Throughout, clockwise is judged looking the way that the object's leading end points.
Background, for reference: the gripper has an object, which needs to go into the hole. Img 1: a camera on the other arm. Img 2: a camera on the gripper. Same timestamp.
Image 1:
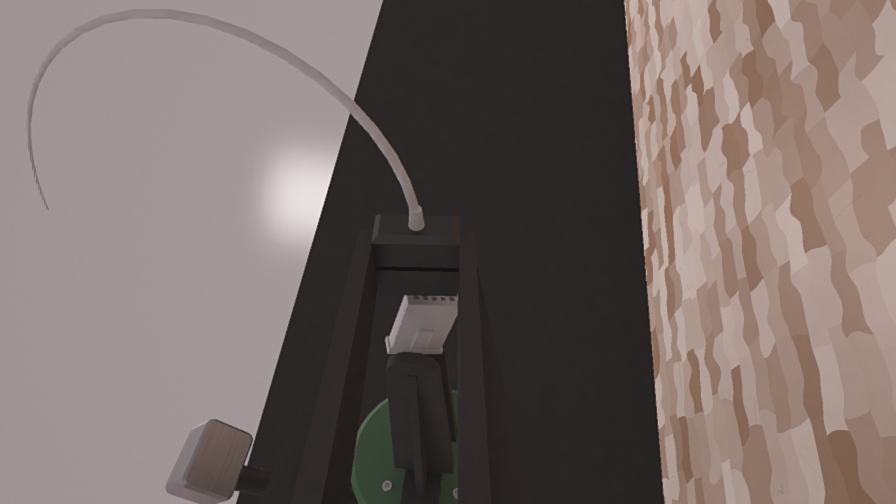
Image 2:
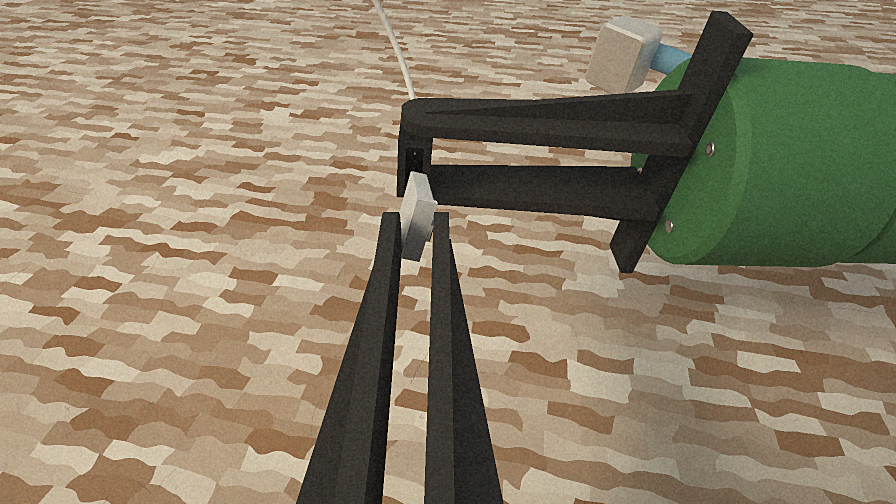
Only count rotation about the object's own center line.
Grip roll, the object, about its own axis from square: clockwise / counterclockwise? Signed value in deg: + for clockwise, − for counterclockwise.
17
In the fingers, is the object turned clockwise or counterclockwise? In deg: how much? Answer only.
17 degrees clockwise
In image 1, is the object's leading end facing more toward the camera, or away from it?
Toward
